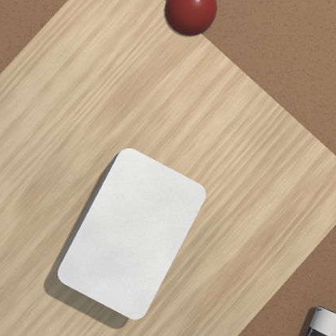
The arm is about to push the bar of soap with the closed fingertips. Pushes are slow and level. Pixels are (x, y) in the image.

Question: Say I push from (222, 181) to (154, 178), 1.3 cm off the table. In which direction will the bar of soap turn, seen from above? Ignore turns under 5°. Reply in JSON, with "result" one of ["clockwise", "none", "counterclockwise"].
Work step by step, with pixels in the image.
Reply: In the image, it goes mostly left.
The center of mass is at (129, 231).
The push's line passes above the center of mass.
Pushing left, above the center of mass, turns it counterclockwise.
Answer: {"result": "counterclockwise"}
